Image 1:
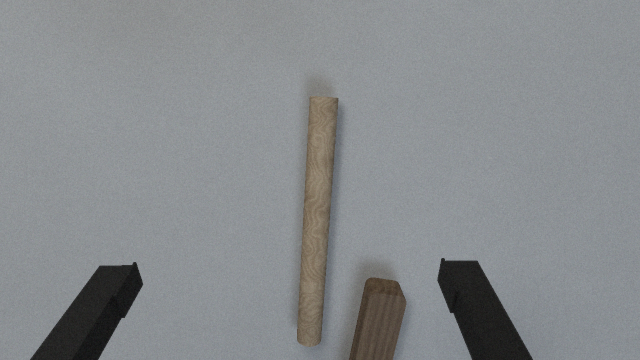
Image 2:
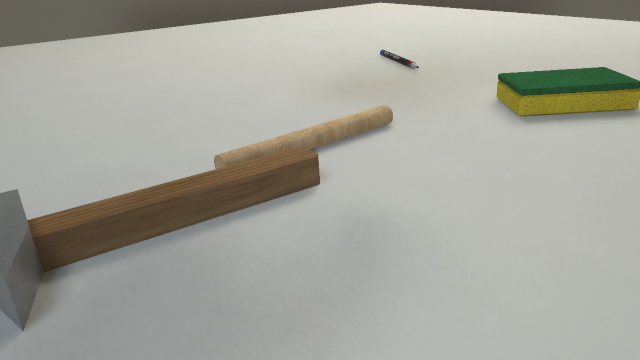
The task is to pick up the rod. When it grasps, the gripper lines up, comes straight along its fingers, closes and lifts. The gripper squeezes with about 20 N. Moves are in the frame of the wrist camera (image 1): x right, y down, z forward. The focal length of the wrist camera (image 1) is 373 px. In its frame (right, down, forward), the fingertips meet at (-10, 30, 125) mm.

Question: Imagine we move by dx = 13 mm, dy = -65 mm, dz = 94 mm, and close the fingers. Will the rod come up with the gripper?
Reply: No

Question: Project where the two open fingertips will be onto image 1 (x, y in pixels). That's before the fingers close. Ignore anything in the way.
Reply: (240, 122) and (410, 120)

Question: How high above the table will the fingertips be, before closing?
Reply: 18 mm

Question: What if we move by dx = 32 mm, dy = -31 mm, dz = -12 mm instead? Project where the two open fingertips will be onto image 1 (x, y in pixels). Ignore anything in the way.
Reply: (226, 181) and (557, 177)

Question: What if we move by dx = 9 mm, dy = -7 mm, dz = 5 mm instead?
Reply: (173, 248) and (460, 244)
